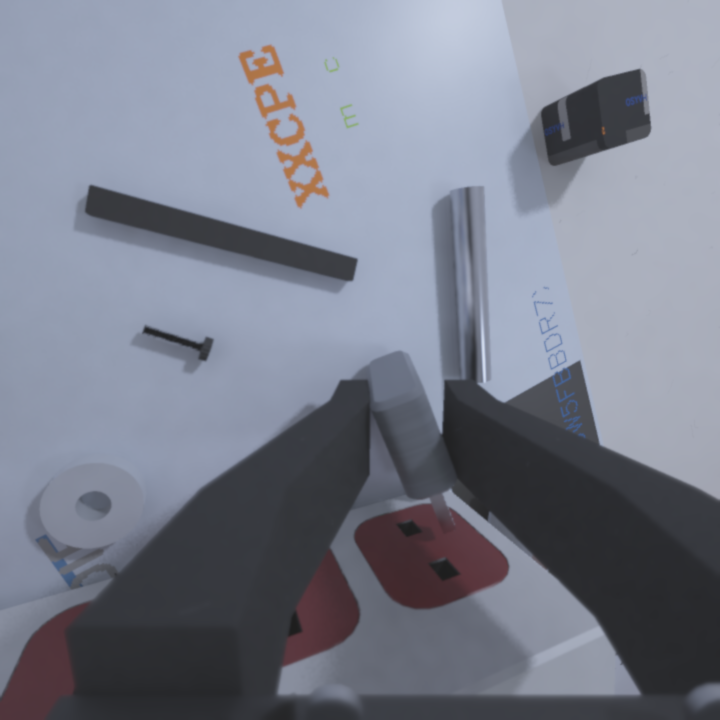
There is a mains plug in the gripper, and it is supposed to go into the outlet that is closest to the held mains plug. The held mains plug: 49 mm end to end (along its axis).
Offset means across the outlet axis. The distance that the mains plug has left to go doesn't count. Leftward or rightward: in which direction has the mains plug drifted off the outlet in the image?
Rightward
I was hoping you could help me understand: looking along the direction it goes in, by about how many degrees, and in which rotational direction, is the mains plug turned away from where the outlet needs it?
20° clockwise
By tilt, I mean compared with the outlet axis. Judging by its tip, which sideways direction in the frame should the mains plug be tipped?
Left
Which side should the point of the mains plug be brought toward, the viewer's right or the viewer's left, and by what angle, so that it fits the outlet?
The viewer's left, 15°
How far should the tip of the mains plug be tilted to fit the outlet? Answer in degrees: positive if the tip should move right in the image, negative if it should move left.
-15°
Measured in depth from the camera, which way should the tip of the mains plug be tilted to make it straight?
Toward the camera
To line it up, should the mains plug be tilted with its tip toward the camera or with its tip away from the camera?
Tilt it 6° with its tip toward the camera.
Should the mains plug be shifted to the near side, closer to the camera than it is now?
Yes
